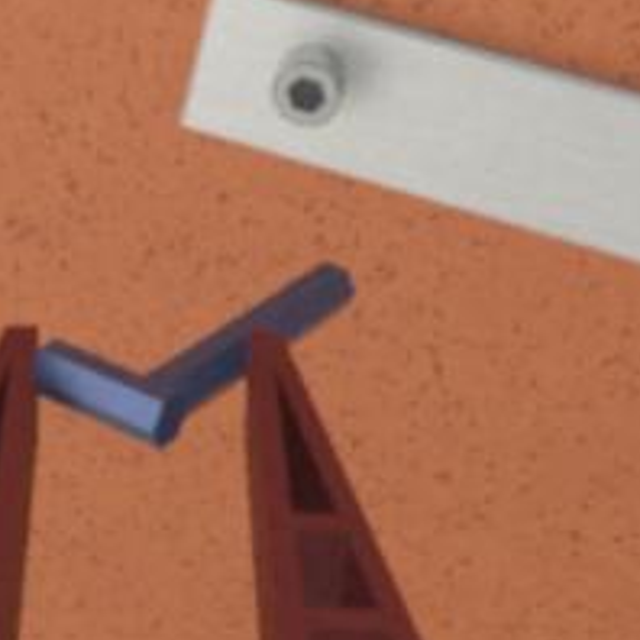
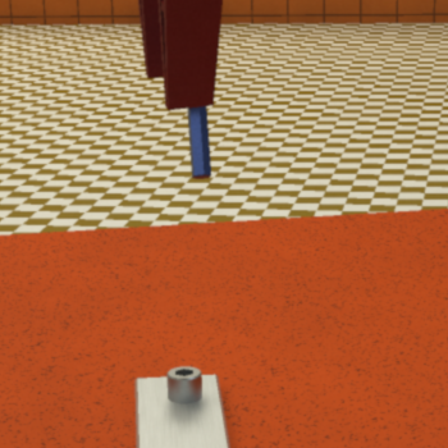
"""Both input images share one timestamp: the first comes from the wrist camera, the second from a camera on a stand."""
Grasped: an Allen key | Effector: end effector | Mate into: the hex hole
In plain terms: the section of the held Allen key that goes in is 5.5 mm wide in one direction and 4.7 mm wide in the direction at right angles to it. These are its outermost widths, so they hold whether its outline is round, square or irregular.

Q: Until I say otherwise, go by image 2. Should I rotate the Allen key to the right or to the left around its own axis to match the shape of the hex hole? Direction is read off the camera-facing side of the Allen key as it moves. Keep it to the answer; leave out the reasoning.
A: left
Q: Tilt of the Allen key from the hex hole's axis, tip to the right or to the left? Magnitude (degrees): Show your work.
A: Tip at (201, 177)
10 mm back along its center line: (199, 141)
If it were straight, that would be at (200, 140)
The difference has a component of 1.3 px to the left
At about 3.74 px/mm, that's 1.3 / 3.74 = 0.3 mm
Its rear end leans asin(0.3 / 10) = 2° that way, so its tip points to the right
Answer: right, 2°
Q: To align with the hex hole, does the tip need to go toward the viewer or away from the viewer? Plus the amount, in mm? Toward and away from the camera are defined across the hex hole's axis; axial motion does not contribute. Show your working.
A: Image 2: tip at (201, 177), hex hole at (184, 372)
Image 1: tip at (335, 283), hex hole at (306, 95)
Let g be the gap along the axis, d the offset away from image 2's camera, and s the offset to the right in image 2
s ≈ 6.7 mm
In image 2 it looks 51.9 mm out along the axis: 0.93 g + 0.36 d = 51.9
In image 1 it looks 8.7 mm across the axis (right is positive): -1.0 d + 0.01 s = 8.7
Solving: g = 59.1 mm, d = -8.6 mm
Answer: away, 8.6 mm
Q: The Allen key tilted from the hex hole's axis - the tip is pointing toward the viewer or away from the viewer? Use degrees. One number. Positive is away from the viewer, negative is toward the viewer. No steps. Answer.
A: -25
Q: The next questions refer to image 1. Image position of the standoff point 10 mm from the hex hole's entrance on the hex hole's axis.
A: (297, 124)
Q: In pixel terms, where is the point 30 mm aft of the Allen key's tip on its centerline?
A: (172, 392)
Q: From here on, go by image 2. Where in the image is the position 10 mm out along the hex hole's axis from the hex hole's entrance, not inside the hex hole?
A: (183, 339)
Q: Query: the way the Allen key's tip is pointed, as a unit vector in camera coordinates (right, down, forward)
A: [0.07, 0.99, -0.11]
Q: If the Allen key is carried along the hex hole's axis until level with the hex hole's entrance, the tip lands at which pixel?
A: (208, 382)
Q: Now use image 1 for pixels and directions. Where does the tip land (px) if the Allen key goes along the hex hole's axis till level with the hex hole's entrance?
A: (378, 72)
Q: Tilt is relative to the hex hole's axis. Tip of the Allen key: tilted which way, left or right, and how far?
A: 25° to the right
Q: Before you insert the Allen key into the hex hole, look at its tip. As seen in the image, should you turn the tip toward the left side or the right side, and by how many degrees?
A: The left side, 25 degrees
